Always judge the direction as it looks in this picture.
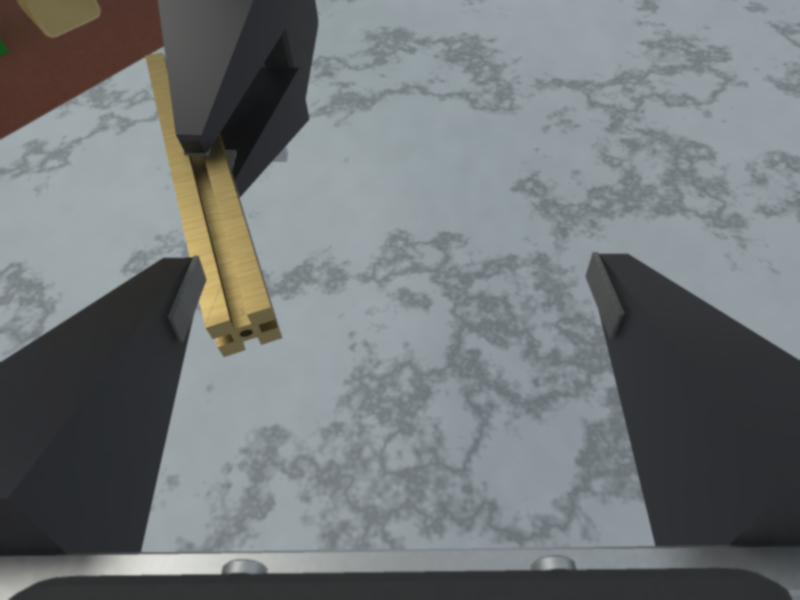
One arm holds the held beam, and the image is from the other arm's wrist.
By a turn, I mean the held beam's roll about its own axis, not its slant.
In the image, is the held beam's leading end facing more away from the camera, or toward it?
Toward
